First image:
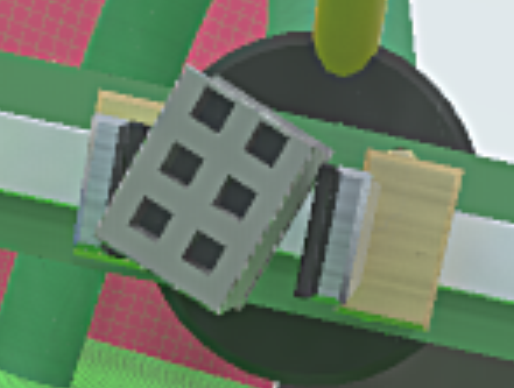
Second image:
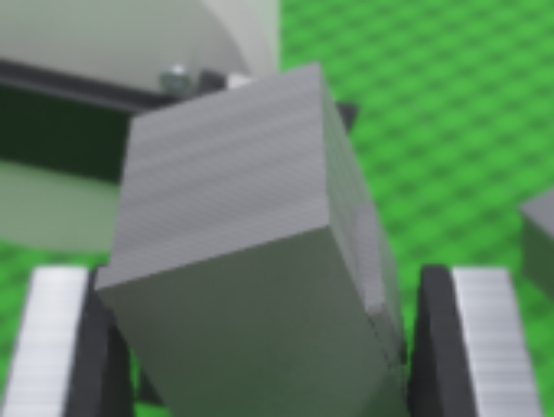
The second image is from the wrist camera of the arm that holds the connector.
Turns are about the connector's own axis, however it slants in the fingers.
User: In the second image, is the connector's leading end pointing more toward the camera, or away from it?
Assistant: away
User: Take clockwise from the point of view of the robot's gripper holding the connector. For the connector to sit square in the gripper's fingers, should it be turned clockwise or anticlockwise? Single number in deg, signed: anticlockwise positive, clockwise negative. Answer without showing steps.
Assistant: -20
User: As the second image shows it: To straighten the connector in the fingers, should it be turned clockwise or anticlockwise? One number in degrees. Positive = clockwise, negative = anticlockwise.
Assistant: 20
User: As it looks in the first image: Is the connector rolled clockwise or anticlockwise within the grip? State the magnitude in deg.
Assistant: clockwise, 20°
